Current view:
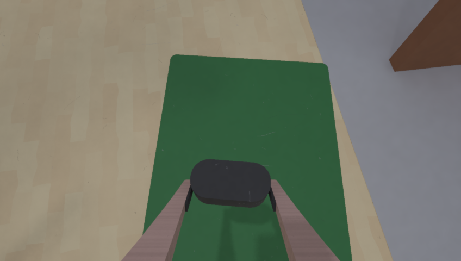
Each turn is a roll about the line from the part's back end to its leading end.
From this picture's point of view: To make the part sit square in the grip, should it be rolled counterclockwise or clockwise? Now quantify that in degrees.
counterclockwise, 5 degrees
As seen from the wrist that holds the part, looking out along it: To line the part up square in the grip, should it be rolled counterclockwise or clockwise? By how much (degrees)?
counterclockwise, 5 degrees
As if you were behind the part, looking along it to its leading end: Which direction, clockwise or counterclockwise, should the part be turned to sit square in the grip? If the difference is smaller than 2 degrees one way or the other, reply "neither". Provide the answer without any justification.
counterclockwise
